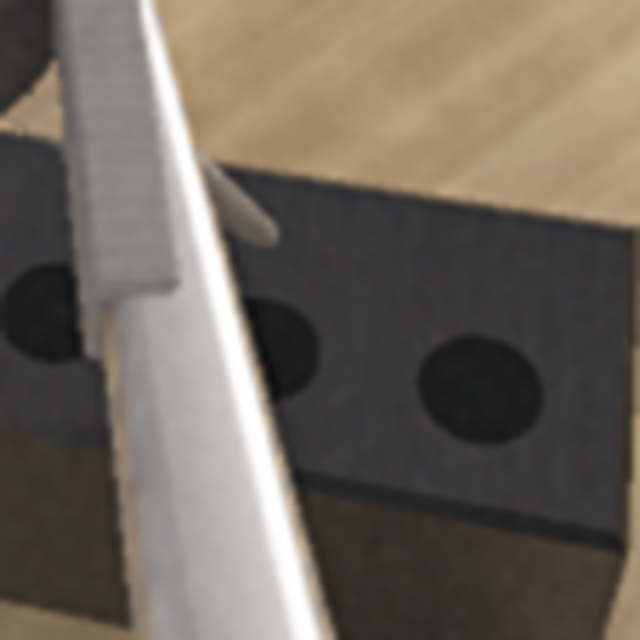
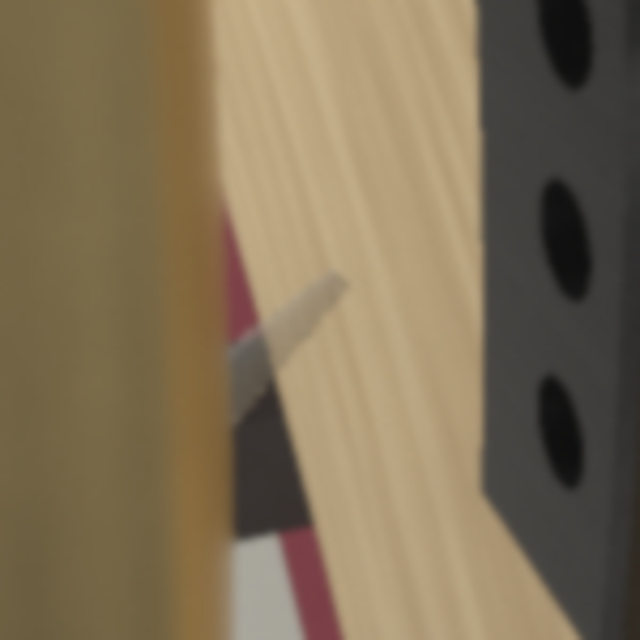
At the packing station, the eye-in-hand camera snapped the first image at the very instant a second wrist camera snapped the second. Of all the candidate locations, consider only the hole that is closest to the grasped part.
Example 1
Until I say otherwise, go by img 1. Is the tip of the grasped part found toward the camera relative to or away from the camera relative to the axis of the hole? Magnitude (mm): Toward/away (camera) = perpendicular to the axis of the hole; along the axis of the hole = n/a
Toward, 0.1 mm

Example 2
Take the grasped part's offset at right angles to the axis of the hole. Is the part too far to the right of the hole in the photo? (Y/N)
Y

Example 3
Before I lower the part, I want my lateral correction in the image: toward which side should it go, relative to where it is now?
The left.

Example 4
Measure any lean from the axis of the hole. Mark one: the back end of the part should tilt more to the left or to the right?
right

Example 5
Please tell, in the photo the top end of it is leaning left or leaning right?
left
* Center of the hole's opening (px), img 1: (260, 349)
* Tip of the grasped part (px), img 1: (268, 237)
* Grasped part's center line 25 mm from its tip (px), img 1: (62, 90)
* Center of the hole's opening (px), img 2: (565, 240)
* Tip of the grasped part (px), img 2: (340, 278)
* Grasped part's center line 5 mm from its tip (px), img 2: (291, 325)
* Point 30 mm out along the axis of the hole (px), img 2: (183, 317)
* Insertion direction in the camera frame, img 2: [0.98, -0.19, 0.01]
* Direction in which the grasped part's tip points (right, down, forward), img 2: [0.72, -0.69, -0.12]
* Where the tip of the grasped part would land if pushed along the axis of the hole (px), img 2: (565, 232)
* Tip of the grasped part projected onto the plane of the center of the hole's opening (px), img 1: (269, 351)
